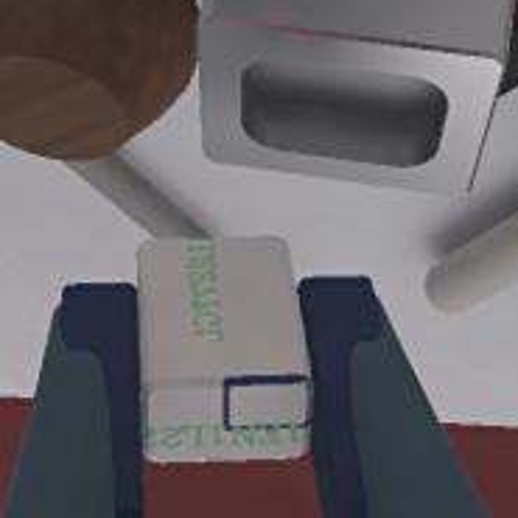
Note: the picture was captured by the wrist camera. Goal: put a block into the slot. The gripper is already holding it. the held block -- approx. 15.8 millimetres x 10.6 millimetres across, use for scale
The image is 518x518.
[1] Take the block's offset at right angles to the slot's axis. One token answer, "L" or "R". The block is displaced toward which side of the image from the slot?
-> L
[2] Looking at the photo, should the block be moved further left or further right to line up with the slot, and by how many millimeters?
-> Further right, 10.1 mm
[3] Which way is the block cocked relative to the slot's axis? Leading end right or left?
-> Left
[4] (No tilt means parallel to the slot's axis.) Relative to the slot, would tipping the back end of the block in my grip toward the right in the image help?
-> No
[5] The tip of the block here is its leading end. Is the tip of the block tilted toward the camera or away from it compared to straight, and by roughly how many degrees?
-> Away from the camera, 26°
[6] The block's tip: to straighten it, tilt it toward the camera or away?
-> Toward, by 26°.
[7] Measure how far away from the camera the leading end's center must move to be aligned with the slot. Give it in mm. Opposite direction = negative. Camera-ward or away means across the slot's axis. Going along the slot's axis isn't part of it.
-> -8.7
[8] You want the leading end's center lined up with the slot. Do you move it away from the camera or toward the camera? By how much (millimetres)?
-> Toward, 8.7 mm
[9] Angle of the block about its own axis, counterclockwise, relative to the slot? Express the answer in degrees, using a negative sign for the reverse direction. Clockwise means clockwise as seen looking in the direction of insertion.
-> 0
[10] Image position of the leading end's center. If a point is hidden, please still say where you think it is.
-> [212, 275]
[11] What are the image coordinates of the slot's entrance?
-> [341, 115]
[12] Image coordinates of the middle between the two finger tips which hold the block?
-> [216, 316]
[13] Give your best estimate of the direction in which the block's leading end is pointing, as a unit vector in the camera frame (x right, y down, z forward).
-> [-0.05, -0.68, 0.73]
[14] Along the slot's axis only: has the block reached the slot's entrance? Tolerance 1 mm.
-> No
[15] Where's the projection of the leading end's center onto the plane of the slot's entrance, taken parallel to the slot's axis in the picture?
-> [239, 145]
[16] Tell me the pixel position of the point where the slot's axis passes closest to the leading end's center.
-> [317, 252]
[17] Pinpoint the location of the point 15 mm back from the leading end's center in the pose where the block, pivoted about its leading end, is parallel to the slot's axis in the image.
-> [185, 404]
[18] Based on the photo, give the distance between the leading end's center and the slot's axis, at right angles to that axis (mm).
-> 13.3 mm
